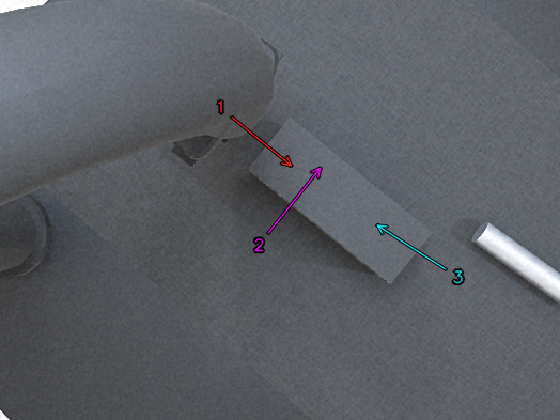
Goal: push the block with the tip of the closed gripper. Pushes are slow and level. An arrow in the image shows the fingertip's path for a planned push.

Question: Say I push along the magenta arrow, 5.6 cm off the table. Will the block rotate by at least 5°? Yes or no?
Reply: Yes
